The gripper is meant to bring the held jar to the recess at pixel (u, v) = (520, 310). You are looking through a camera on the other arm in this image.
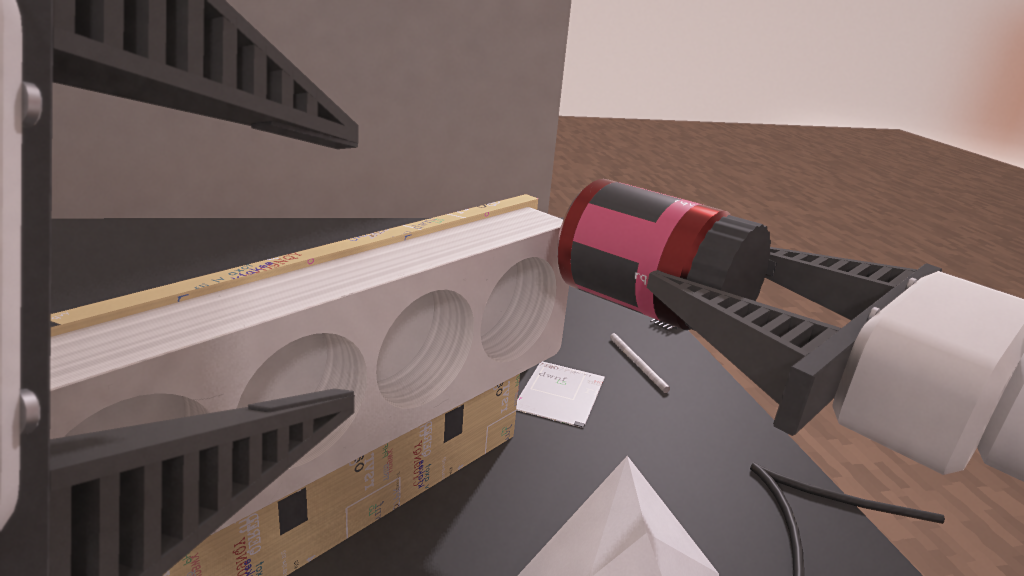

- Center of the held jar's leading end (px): (587, 232)
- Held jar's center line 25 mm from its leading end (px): (642, 250)
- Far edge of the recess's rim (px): (549, 319)
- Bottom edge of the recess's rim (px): (498, 361)
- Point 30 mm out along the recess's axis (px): (578, 338)
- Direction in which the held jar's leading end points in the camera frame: [-0.77, -0.31, 0.56]

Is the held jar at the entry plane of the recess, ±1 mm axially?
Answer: No
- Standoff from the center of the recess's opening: 13.7 mm
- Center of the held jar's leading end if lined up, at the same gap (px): (546, 323)
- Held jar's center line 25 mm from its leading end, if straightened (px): (640, 252)
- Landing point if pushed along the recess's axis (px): (560, 222)

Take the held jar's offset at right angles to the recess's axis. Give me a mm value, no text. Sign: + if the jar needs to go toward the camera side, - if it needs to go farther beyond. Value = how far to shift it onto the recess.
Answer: 1.7

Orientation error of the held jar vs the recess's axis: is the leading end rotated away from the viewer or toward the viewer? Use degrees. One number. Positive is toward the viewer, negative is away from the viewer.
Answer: 1.4

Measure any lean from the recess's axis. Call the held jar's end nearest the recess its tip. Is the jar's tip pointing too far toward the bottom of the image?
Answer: Yes

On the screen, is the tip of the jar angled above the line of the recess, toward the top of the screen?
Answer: No

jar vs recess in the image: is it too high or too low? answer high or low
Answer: high

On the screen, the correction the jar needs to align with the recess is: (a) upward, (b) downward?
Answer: (b) downward
